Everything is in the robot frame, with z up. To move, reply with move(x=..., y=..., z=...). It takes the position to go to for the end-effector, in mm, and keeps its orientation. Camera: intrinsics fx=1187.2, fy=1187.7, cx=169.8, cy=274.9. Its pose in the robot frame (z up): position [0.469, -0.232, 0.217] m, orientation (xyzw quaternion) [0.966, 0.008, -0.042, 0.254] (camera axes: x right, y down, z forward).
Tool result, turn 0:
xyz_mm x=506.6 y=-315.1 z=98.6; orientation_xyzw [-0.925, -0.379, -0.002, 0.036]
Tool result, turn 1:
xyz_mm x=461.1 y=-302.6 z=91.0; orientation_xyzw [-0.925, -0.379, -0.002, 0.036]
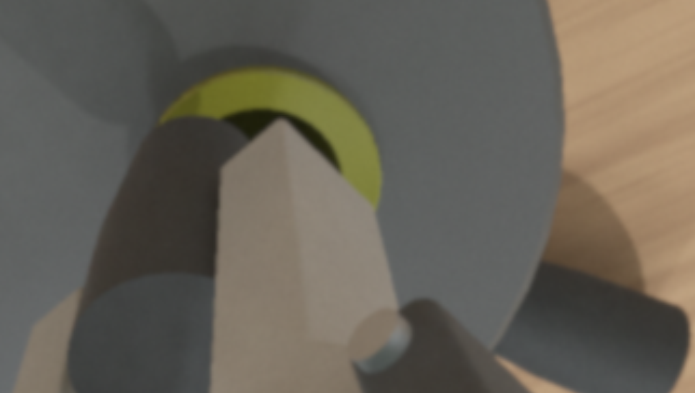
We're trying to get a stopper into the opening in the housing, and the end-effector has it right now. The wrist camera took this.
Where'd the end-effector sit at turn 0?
x=506.6 y=-315.1 z=98.6
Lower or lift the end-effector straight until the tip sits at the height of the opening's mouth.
move(x=461.1, y=-302.6, z=84.9)
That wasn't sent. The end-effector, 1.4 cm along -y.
move(x=461.1, y=-316.6, z=91.0)
